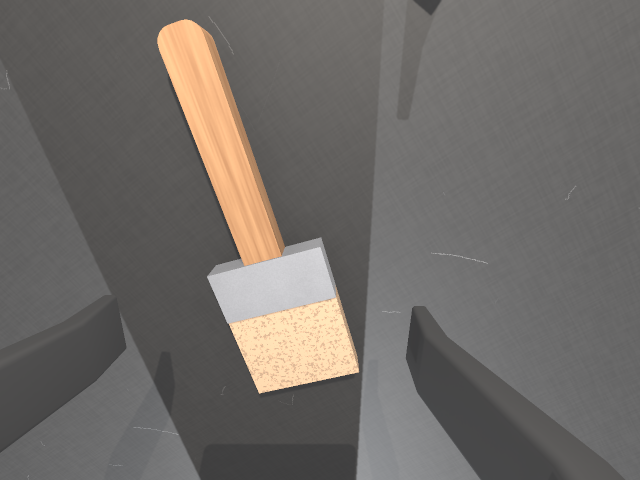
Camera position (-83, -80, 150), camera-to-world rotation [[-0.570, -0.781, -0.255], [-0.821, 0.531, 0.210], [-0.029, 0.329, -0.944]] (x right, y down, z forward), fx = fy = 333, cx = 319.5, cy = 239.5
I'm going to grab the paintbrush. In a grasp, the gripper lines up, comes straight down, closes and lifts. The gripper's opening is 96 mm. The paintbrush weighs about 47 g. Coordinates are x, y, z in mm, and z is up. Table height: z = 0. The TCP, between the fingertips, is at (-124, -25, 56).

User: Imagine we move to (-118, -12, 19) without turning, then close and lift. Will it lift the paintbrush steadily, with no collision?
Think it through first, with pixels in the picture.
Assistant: Open fingertips: (140, 282) and (356, 289)
Their height above the table: 19 mm
Way in: clear.
Between the pads: nothing. They close 6 mm short of it.
Answer: No
